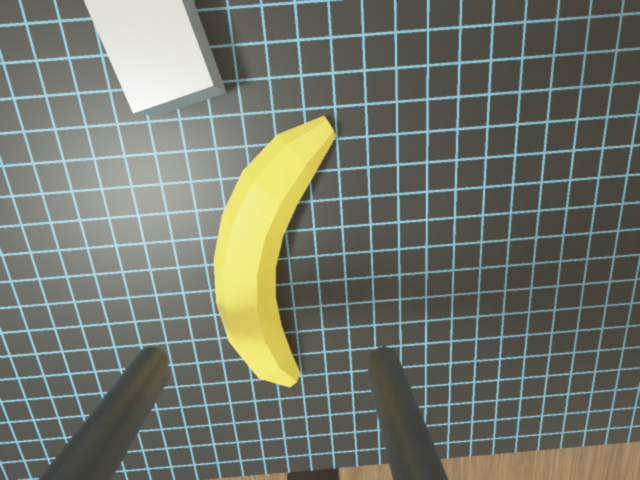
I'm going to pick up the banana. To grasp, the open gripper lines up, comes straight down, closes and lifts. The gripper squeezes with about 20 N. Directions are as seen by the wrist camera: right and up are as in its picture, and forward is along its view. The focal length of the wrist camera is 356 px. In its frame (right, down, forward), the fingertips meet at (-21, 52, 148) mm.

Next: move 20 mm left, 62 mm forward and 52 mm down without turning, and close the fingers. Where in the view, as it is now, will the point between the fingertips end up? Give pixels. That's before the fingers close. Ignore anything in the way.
(250, 415)

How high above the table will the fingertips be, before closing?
12 mm

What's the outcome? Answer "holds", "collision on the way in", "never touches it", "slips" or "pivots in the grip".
never touches it
